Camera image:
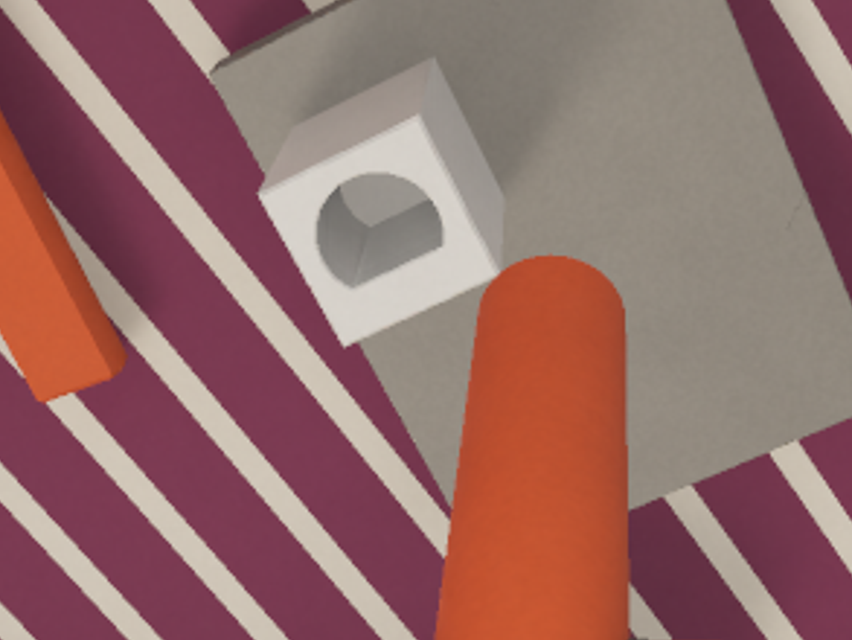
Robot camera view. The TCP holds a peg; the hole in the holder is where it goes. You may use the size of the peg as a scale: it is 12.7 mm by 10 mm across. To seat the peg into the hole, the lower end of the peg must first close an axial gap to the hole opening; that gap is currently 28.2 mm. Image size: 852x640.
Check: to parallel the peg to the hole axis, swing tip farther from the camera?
Yes

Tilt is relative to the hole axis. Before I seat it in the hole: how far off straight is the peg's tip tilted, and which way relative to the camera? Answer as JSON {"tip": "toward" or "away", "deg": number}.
{"tip": "toward", "deg": 10}

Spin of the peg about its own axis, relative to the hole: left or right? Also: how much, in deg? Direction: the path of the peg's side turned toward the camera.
Right, 24°

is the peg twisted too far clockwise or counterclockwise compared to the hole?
clockwise

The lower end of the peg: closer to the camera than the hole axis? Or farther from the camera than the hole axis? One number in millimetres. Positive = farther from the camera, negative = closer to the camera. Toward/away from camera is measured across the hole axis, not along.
-3.8

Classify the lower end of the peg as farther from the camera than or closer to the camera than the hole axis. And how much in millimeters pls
Closer, 3.8 mm

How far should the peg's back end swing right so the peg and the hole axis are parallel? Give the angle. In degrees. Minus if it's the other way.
1

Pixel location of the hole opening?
[379, 236]

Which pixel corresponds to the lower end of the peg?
[551, 317]

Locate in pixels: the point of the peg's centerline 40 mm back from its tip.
[533, 622]

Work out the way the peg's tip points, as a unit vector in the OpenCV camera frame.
[0.06, -0.59, 0.81]

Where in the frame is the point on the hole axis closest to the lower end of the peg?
[353, 334]

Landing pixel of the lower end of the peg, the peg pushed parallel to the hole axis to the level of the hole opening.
[548, 220]
